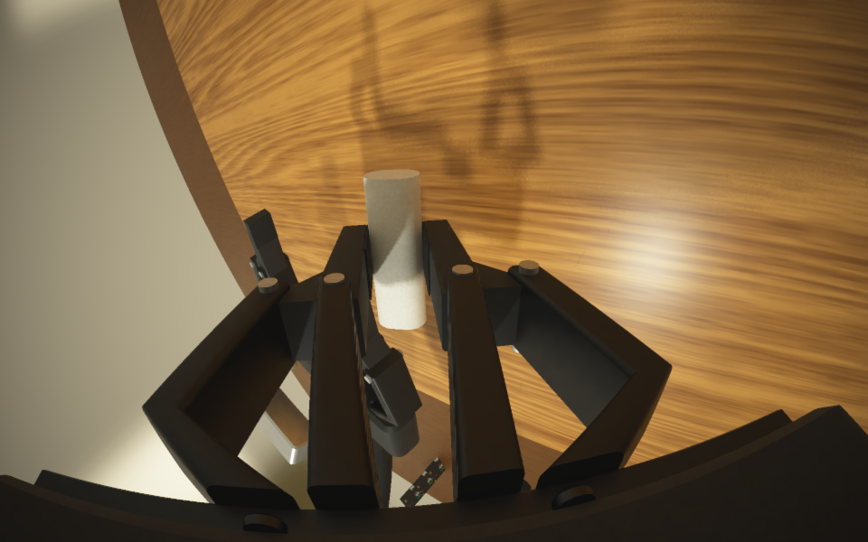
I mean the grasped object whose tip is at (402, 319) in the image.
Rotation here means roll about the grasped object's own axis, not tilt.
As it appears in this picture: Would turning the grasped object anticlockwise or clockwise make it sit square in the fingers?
anticlockwise

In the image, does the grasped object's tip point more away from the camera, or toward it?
away
